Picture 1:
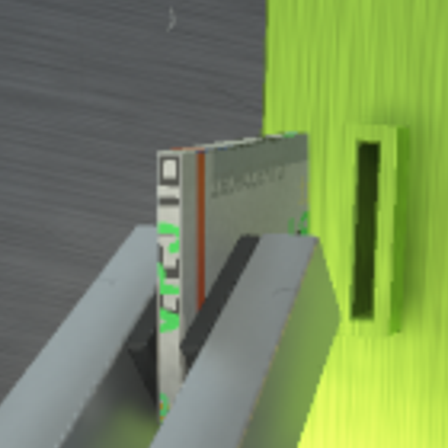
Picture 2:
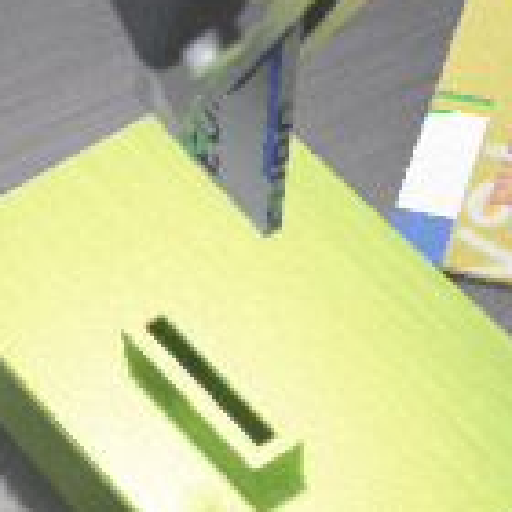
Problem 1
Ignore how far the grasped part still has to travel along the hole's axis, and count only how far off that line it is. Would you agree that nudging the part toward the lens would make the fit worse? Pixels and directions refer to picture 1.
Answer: Yes
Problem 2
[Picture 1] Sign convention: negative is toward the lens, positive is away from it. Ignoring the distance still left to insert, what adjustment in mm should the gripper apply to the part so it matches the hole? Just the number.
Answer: 2.8
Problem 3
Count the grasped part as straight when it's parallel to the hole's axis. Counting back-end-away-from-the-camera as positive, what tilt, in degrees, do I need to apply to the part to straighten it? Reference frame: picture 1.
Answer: 2 degrees
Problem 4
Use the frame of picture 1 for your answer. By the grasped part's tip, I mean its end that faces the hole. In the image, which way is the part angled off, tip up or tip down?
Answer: Tip up
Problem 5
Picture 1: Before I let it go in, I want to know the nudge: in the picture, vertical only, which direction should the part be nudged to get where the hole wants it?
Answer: Down
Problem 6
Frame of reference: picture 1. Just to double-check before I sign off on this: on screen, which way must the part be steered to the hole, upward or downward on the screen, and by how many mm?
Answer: Downward, 0.7 mm
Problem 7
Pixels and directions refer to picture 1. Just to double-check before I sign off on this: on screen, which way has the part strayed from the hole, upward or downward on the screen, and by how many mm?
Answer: Upward, 0.7 mm
